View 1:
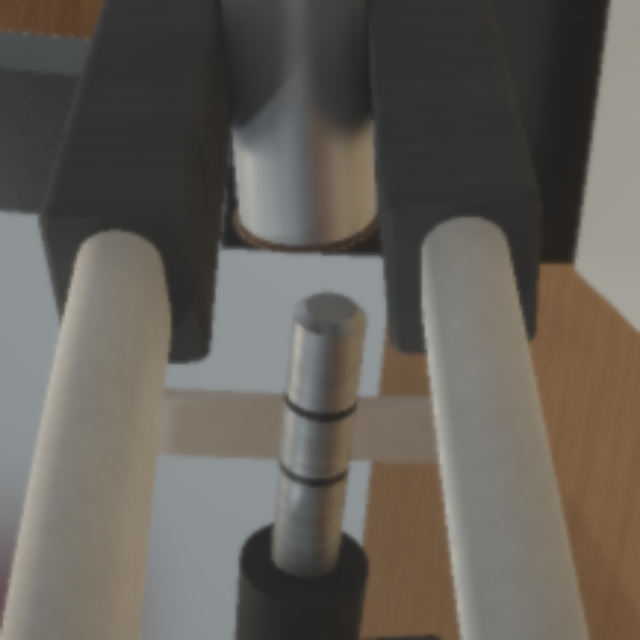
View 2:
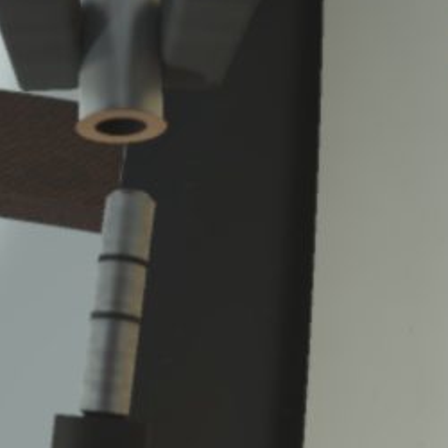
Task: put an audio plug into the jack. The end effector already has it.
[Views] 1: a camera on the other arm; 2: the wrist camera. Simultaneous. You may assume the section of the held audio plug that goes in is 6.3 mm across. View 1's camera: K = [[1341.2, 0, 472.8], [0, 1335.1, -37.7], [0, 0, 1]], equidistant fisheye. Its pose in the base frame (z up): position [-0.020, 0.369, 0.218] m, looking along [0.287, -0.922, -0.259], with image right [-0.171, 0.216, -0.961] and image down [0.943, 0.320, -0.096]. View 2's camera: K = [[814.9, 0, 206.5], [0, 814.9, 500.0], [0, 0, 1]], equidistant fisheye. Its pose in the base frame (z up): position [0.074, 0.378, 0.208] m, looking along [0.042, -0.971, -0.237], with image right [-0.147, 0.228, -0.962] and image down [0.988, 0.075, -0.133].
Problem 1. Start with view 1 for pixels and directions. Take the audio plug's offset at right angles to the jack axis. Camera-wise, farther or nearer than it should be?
Farther
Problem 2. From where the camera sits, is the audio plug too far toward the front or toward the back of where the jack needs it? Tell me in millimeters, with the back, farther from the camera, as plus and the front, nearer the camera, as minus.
+1 mm
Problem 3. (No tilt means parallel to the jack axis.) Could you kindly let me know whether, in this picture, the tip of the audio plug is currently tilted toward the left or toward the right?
The tip is tilted toward the right.
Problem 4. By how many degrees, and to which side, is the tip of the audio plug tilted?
8° to the right
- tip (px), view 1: (331, 306)
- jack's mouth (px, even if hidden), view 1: (308, 214)
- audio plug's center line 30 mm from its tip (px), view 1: (304, 561)
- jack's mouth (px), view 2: (121, 126)
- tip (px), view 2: (131, 194)
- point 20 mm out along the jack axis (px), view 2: (123, 270)
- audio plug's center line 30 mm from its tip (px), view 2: (102, 419)
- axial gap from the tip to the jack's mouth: 10 mm
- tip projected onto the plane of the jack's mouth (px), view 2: (130, 128)
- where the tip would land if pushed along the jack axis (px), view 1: (324, 209)
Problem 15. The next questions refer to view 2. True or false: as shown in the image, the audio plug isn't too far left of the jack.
True
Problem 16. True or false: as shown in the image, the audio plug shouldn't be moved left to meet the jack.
False
